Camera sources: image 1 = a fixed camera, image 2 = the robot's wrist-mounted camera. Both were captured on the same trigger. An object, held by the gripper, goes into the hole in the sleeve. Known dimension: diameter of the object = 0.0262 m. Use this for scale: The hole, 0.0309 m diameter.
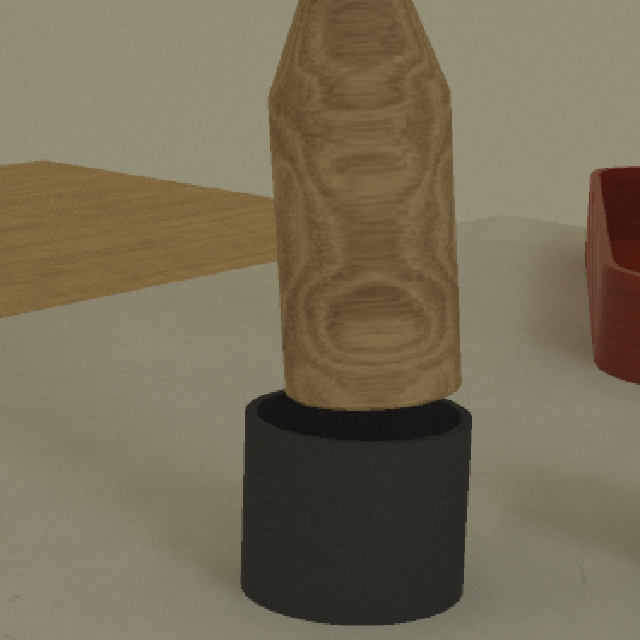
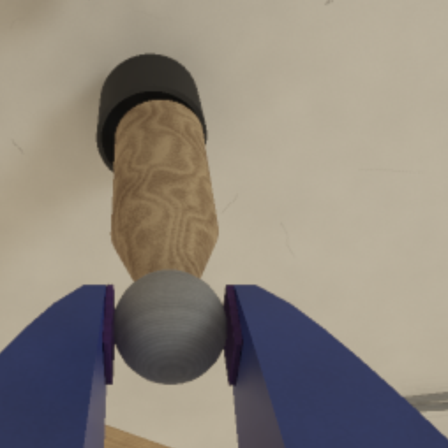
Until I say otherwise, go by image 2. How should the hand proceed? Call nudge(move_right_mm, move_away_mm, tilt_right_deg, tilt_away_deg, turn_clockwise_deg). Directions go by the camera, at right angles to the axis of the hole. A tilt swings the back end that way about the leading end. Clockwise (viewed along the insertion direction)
nudge(-2.3, 2.0, 1, -5, 0)

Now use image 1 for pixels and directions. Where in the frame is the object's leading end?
(373, 389)

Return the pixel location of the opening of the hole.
(359, 412)

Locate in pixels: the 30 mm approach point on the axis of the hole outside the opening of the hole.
(367, 214)

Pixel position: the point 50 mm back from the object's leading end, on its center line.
(357, 48)

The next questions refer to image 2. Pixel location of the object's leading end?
(159, 138)

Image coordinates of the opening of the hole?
(151, 139)

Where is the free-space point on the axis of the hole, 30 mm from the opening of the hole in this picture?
(154, 190)

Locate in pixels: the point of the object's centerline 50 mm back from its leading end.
(165, 252)

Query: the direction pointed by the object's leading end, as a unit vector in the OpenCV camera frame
[0.01, -0.68, 0.73]

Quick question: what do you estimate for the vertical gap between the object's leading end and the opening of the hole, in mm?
4.3 mm

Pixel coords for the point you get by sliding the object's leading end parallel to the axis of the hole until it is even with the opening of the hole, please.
(158, 132)

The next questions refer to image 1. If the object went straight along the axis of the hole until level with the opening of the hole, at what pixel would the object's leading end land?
(372, 417)

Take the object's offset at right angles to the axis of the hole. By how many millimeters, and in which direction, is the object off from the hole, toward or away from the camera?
2.3 mm toward the camera

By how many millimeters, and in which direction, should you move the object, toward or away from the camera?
2.3 mm away from the camera

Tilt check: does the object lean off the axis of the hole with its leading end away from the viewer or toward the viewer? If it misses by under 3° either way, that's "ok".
ok
